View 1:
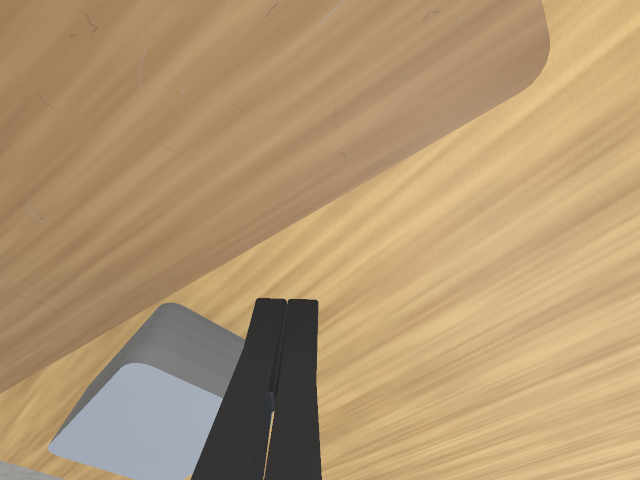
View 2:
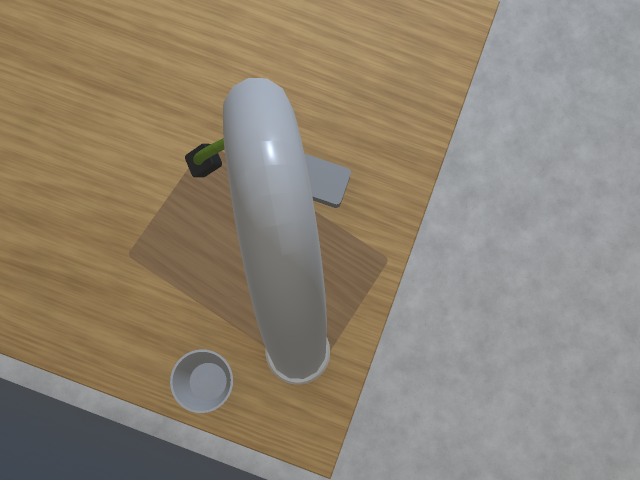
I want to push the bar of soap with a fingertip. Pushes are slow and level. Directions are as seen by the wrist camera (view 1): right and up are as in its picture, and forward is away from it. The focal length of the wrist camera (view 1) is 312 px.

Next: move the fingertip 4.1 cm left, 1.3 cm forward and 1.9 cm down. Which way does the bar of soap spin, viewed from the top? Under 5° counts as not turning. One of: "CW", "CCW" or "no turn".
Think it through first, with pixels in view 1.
The push goes from (287, 308) to (180, 352).
In view 1, it goes mostly left.
The center of mass is at (167, 405).
The push's line passes above the center of mass.
Pushing left, above the center of mass, turns it counterclockwise.
Answer: CCW
